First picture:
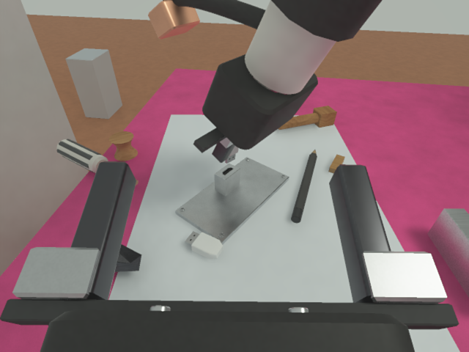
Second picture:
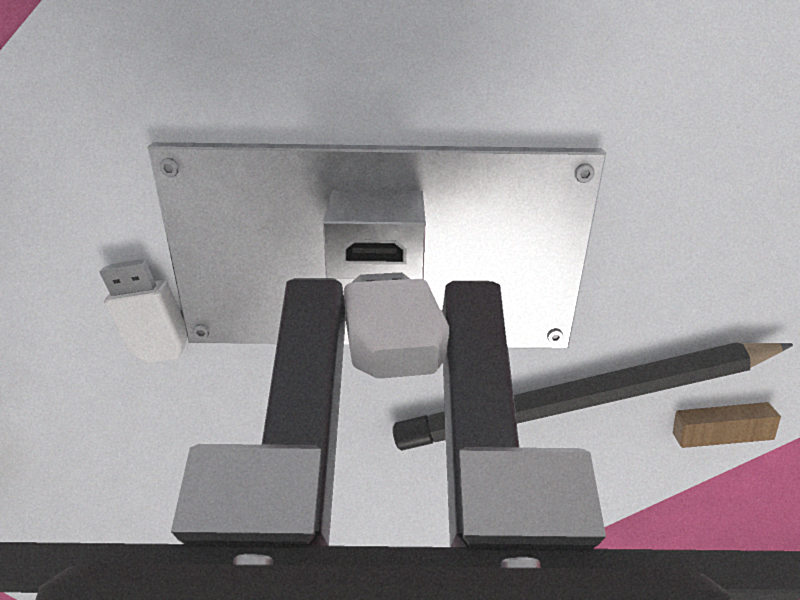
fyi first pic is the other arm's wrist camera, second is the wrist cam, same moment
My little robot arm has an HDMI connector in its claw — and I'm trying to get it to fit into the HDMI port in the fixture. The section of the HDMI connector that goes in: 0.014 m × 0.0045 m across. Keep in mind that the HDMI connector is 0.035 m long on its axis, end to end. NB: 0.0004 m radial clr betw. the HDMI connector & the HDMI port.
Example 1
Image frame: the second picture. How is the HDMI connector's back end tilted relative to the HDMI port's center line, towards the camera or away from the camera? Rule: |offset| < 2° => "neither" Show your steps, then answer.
Leading end at (381, 281)
30 mm back along its center line: (401, 348)
If it were straight, that would be at (375, 356)
The difference has a component of 8.5 px towards the camera
At about 4.38 px/mm, that's 8.5 / 4.38 = 1.9 mm
Its back end leans asin(1.9 / 30) = 4° that way, so its leading end points away from the camera
Answer: towards
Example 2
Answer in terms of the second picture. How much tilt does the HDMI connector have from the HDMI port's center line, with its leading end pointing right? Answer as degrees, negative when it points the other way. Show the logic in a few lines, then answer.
Leading end at (381, 281)
30 mm back along its center line: (401, 348)
If it were straight, that would be at (375, 356)
The difference has a component of 24.7 px right
At about 5.33 px/mm, that's 24.7 / 5.33 = 4.6 mm
Its back end leans asin(4.6 / 30) = 9° that way, so its leading end points left
Answer: -9
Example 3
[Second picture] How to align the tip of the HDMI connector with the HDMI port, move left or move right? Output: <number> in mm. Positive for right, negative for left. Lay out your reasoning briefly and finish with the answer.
Leading end at (381, 281), HDMI port at (374, 252)
Gap along the axis ≈ 13.3 mm
Pushed straight in, it lands at (382, 257)
Its miss has a component of 8.8 px right
Scale that way ≈ 3.93 px/mm
Offset = 8.8 / 3.93 = 2.2 mm
Answer: -2.2
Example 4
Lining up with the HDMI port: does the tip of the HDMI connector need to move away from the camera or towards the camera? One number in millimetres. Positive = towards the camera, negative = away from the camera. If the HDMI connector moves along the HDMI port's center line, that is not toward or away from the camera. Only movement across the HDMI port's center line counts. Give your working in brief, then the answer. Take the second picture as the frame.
The second picture: leading end at (381, 281), HDMI port at (374, 252)
The first picture: leading end at (229, 160), HDMI port at (227, 171)
Let g be the gap along the axis, d the offset away from the second picture's camera, and s the offset to the right in the second picture
s ≈ 2.2 mm
In the second picture it looks 6.7 mm out along the axis: 0.42 g + 0.91 d - 0.02 s = 6.7
In the first picture it looks 10.9 mm out along the axis: 0.78 g - 0.44 d + 0.44 s = 10.9
Solving: g = 13.4 mm, d = 1.2 mm
Answer: 1.2
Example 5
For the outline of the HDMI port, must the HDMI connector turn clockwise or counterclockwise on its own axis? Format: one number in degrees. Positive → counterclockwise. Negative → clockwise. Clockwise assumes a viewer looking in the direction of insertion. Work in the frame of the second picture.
0
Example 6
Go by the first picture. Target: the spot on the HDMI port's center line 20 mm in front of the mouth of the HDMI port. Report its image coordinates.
(227, 156)
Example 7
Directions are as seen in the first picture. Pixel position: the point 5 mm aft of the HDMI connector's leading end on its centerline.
(229, 156)
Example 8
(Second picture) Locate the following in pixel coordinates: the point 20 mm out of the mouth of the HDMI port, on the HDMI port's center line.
(370, 290)
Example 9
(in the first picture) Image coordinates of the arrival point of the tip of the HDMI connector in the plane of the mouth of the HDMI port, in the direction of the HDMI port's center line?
(229, 170)
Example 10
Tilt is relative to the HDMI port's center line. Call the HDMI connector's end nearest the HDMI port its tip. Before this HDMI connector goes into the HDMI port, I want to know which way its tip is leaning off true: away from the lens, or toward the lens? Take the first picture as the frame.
Toward the lens
